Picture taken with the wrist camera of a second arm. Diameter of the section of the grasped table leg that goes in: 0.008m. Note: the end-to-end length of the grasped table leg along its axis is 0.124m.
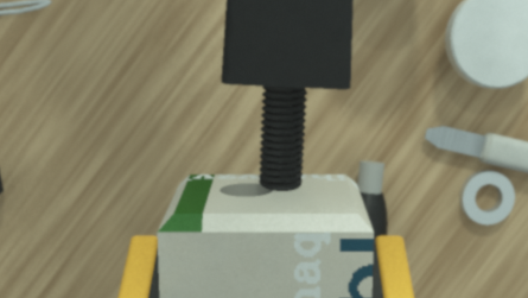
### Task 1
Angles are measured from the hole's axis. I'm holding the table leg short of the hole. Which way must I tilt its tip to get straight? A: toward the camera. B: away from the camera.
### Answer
A
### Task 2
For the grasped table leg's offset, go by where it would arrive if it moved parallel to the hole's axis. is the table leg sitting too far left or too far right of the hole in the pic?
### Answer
too far right
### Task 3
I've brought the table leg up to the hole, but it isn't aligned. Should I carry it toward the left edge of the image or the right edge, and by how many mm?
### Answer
The left edge, 6 mm
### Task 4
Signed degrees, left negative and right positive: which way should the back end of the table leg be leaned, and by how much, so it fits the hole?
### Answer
-2.4°
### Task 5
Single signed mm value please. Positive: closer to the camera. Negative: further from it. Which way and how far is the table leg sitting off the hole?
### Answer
-2
